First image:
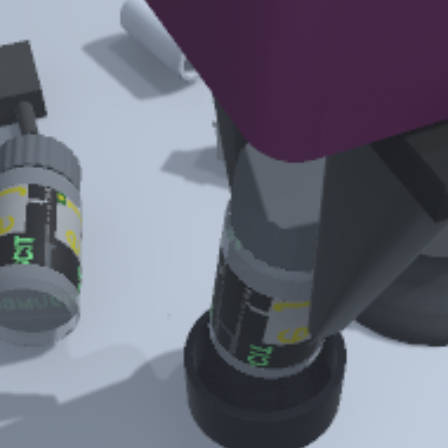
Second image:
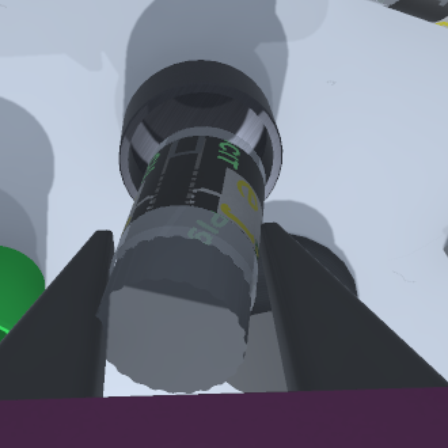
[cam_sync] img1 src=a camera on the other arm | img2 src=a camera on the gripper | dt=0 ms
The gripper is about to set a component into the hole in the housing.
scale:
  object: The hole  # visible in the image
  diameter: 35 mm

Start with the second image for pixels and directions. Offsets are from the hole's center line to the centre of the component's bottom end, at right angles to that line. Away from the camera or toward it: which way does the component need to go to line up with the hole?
toward
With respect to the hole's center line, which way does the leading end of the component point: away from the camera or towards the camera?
Towards
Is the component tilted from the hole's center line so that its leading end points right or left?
Right
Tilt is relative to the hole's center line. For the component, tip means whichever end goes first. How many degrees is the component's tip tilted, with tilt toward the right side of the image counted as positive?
10°
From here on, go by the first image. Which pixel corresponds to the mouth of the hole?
(264, 352)
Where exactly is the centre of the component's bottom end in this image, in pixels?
(265, 331)
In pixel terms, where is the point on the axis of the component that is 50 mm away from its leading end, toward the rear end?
(301, 194)
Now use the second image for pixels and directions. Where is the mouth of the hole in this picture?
(200, 161)
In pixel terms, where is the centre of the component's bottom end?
(206, 175)
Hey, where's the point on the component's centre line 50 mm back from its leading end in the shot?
(173, 317)
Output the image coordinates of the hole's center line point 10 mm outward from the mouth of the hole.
(202, 180)
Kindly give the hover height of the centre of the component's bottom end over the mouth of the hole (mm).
6.2 mm
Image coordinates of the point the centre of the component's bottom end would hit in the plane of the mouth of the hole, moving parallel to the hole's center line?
(205, 164)
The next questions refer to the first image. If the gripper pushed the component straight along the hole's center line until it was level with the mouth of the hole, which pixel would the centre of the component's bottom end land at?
(265, 347)
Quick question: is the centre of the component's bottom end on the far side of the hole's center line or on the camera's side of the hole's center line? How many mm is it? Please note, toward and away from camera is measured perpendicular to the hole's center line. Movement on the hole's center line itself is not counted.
Far side, 1.5 mm
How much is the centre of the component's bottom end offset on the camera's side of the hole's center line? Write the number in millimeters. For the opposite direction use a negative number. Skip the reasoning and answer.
-1.5
